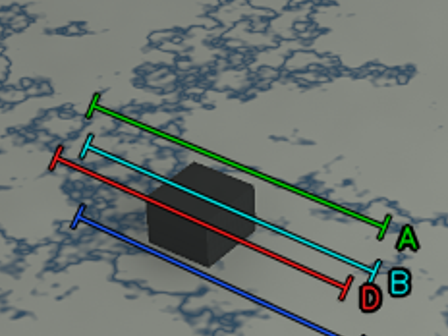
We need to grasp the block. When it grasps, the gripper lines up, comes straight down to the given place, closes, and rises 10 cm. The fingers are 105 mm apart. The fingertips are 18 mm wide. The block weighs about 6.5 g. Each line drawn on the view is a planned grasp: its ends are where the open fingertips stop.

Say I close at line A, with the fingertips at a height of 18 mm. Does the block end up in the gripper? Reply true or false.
false
